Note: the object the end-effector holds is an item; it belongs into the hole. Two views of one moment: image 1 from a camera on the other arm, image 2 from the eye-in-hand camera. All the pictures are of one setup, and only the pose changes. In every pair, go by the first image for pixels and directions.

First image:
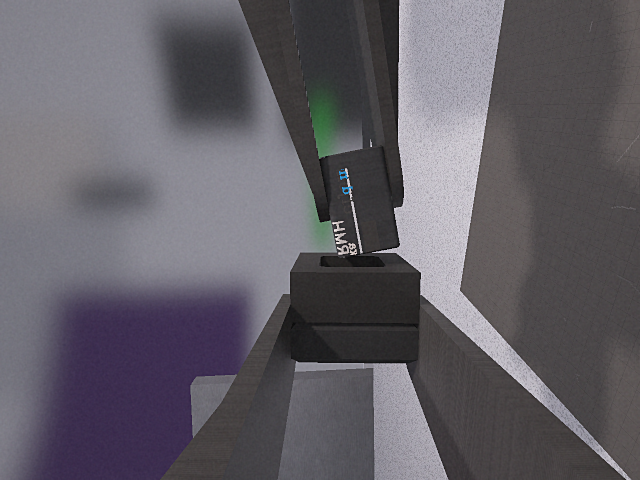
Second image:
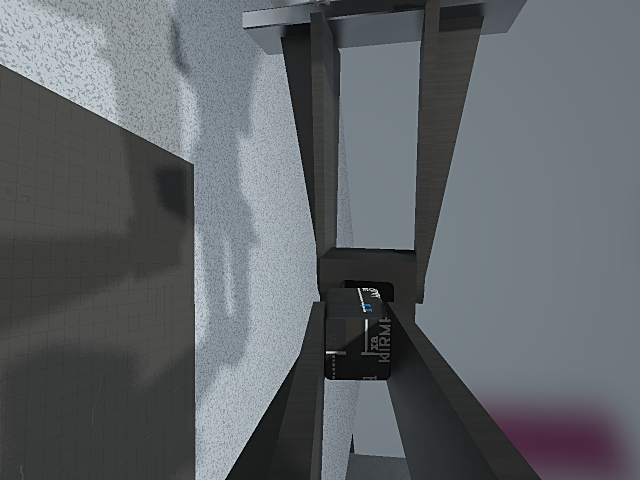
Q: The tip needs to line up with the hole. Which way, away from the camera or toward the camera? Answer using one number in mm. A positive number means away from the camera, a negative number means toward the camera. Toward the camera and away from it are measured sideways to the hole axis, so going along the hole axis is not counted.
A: -1.5
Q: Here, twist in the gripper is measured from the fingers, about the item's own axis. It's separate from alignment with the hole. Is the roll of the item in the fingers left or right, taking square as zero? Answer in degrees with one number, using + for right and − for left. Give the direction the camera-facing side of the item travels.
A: 0
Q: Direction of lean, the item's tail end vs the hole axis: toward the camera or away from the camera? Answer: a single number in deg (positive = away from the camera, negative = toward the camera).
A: -2
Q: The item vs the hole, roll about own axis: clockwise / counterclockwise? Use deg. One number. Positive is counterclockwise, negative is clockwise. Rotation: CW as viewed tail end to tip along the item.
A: 0
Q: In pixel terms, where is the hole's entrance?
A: (351, 261)

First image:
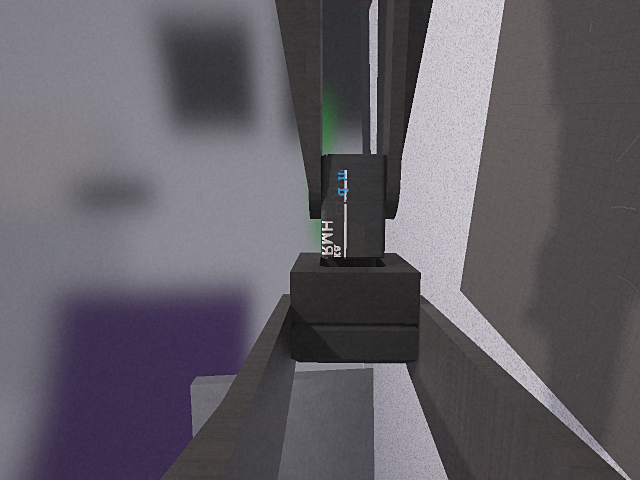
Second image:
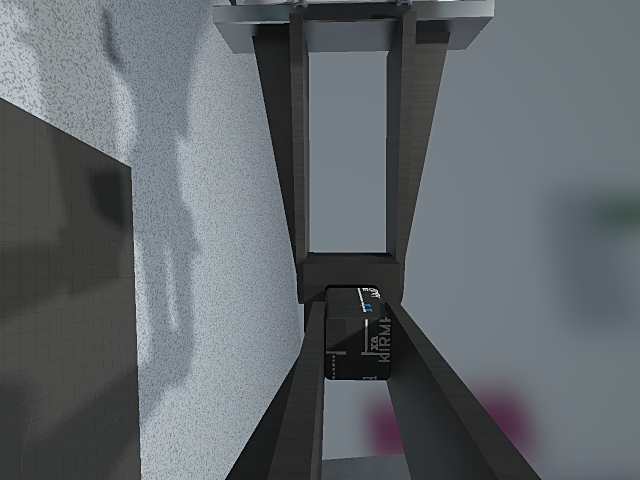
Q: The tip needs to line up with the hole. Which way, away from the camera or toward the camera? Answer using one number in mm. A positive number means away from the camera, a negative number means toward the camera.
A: 0.0
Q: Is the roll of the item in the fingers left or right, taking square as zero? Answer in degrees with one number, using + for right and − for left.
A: 0
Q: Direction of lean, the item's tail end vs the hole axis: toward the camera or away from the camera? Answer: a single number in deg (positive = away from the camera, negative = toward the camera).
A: 0
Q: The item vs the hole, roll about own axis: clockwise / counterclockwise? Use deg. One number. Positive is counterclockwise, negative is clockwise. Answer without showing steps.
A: 0
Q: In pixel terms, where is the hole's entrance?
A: (351, 261)

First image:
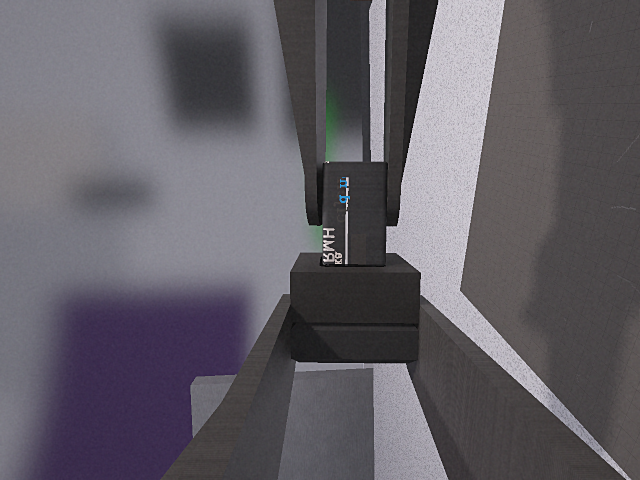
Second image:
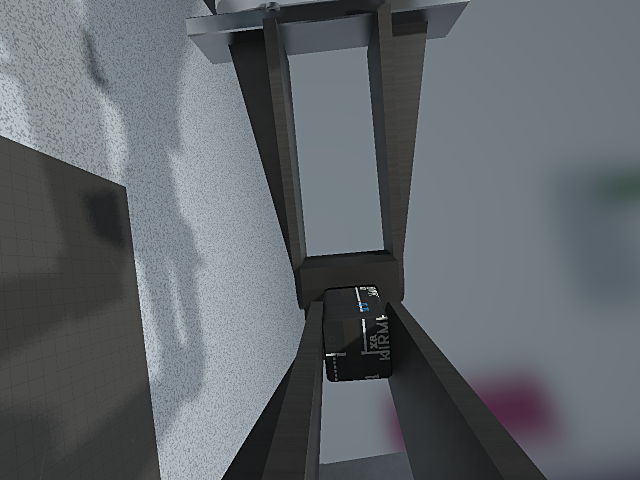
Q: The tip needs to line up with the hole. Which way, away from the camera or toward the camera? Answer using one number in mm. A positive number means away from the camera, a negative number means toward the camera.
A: -0.1
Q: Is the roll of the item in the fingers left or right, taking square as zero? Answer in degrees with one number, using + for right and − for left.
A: 5
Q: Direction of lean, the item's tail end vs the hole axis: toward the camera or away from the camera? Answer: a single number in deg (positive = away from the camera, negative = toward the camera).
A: 0
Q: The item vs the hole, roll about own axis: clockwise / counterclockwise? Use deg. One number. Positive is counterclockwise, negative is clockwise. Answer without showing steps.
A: 0
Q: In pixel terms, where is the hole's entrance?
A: (351, 261)

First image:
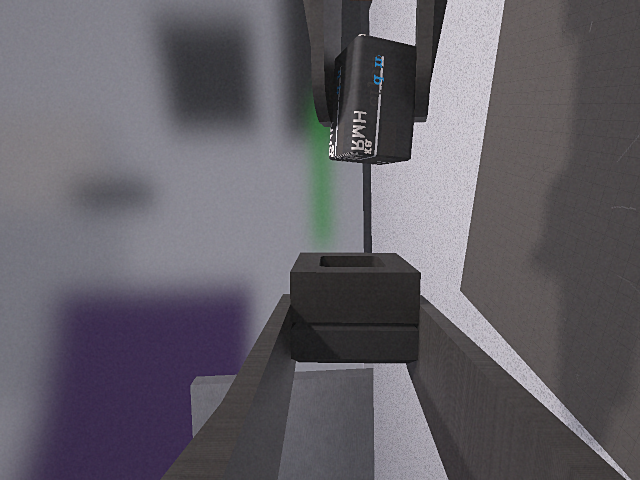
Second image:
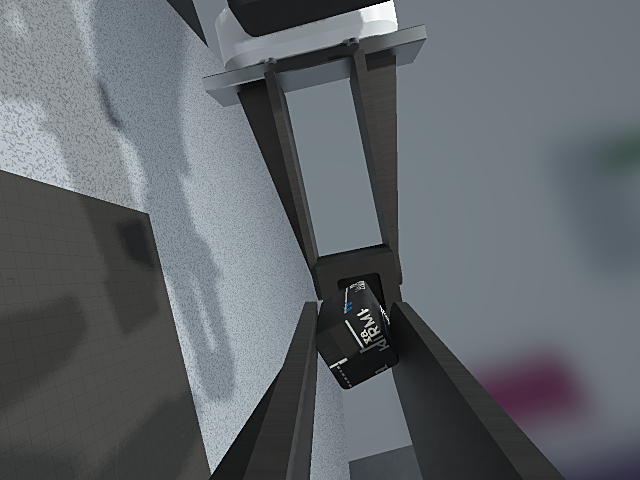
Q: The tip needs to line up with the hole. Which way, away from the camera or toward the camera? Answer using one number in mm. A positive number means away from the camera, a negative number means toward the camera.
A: 3.9
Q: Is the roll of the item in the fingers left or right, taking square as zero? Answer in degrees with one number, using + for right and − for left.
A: 32
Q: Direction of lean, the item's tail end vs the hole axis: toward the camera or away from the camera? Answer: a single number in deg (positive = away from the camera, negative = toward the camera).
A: 1
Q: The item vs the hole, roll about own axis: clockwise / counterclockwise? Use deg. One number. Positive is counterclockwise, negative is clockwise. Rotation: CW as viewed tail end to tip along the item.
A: 20
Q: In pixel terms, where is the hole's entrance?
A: (351, 261)

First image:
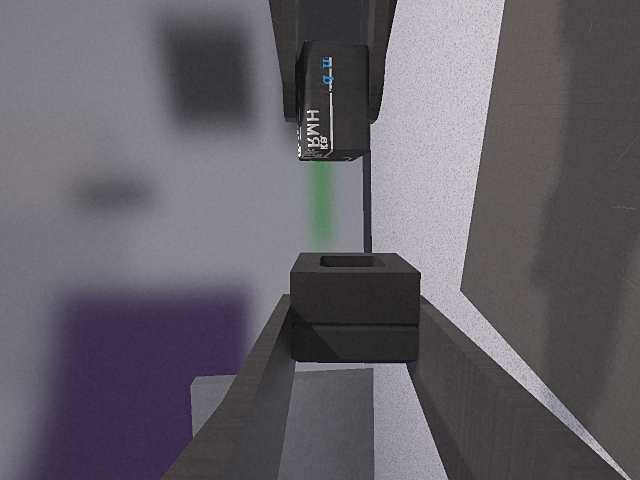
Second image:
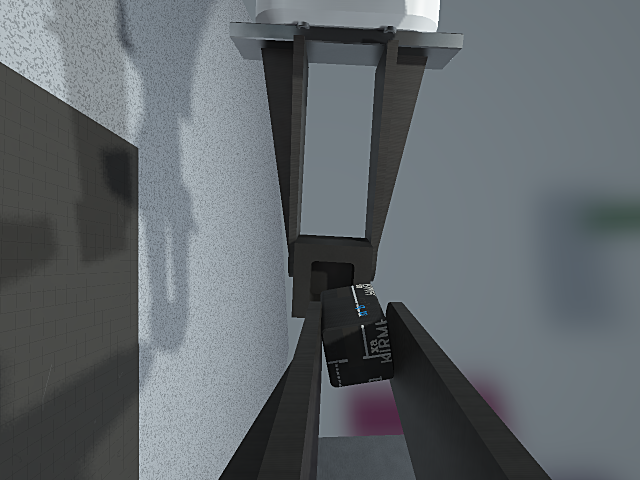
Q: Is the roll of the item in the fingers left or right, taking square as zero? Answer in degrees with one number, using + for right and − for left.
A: 10
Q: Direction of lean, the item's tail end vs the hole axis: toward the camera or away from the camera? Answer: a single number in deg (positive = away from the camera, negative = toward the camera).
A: 3
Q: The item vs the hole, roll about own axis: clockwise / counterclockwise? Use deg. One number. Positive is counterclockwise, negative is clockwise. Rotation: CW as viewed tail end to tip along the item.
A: 13
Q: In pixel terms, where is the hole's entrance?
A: (351, 261)
